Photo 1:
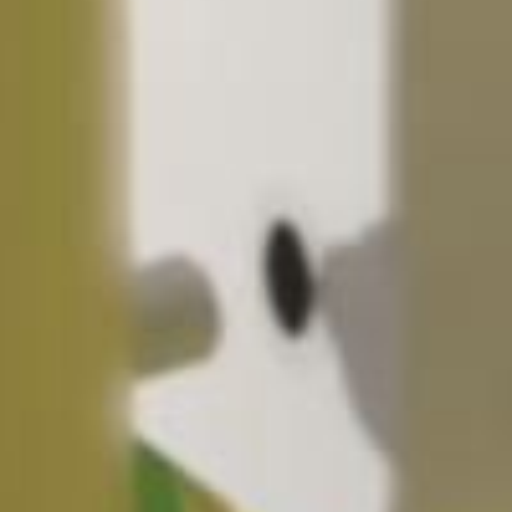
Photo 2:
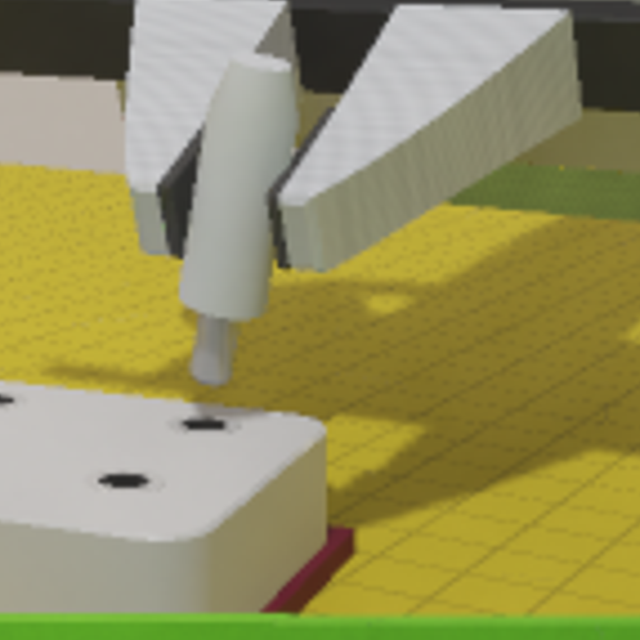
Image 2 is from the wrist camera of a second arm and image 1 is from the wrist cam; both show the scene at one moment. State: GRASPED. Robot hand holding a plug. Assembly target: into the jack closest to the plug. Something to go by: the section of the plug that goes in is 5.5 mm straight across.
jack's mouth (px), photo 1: (288, 278)
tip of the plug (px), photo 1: (209, 301)
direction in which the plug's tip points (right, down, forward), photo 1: [0.93, -0.30, 0.21]
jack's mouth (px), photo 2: (203, 424)
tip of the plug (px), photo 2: (209, 379)
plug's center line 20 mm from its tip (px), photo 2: (232, 236)
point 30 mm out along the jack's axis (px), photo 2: (204, 195)
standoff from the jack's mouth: 5 mm
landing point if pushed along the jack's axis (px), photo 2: (209, 420)
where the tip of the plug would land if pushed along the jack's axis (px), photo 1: (309, 287)
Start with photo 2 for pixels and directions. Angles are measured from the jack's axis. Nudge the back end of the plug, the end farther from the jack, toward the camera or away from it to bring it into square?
Away from it
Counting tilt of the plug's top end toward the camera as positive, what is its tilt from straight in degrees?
10°
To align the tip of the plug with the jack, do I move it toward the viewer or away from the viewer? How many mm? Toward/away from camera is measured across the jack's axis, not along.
toward, 2 mm
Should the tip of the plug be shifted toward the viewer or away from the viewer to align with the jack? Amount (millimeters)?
toward, 2 mm
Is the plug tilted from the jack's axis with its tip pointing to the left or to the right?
left
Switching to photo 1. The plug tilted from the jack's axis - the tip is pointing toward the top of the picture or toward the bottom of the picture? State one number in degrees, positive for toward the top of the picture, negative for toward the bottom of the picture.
9
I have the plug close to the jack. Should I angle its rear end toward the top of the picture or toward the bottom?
Top
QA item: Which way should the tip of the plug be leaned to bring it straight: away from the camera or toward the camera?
The tip should be leaned 9° away from the camera.
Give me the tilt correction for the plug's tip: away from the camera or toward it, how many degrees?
Away from the camera, 9°
